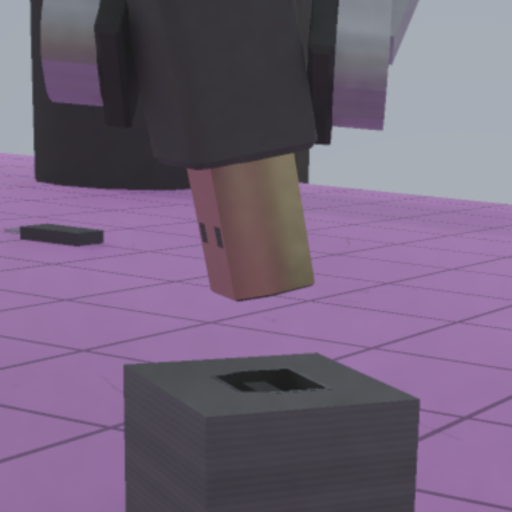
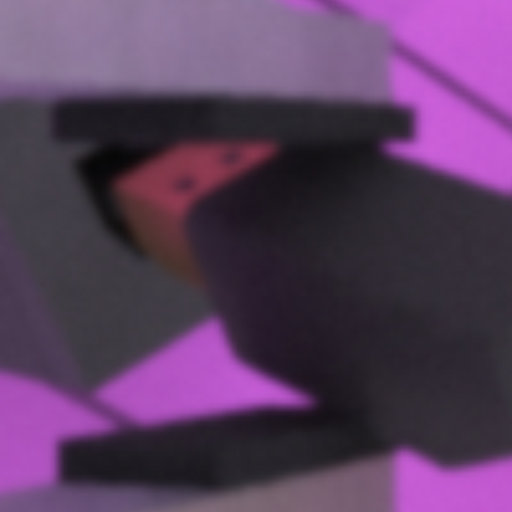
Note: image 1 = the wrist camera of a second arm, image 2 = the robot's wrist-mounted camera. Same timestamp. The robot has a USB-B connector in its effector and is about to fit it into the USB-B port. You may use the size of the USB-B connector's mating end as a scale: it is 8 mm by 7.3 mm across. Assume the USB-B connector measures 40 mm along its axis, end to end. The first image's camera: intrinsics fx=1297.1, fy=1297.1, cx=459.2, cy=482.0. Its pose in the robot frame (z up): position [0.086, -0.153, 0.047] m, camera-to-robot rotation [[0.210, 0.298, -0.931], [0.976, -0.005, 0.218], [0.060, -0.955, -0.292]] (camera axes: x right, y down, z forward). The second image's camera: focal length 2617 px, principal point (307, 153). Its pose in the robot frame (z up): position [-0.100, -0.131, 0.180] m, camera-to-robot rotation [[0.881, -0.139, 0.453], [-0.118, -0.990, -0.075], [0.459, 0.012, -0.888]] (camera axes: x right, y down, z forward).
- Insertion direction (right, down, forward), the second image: [-0.46, -0.01, 0.89]
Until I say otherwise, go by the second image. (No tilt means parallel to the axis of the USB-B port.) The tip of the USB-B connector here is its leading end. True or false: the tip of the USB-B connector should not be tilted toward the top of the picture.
True
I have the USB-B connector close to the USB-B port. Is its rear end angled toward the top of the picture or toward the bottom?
Bottom
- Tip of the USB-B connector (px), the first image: (260, 288)
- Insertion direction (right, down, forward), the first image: [-0.06, 0.95, 0.29]
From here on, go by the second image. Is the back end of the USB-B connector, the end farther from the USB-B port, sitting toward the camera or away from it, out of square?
Away from it
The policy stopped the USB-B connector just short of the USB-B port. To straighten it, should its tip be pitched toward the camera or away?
Its tip should be pitched away from the camera.
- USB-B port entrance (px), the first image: (267, 381)
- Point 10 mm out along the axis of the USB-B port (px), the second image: (219, 188)
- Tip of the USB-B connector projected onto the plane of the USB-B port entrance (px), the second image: (131, 199)
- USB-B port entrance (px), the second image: (154, 185)
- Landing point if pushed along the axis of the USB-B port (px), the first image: (259, 376)
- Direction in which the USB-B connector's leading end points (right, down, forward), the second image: [-0.52, -0.19, 0.83]
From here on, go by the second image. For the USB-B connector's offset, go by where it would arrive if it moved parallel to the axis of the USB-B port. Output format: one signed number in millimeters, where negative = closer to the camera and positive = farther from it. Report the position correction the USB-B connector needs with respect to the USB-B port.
2
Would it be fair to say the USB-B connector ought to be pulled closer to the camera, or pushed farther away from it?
pushed
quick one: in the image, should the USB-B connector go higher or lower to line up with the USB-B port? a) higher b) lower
a
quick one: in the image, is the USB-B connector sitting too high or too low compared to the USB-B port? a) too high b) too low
b
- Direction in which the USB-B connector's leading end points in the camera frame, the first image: [0.12, 0.92, 0.38]
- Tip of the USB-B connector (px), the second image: (183, 202)
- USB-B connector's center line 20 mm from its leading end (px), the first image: (218, 59)
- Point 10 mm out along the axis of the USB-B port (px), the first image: (269, 271)
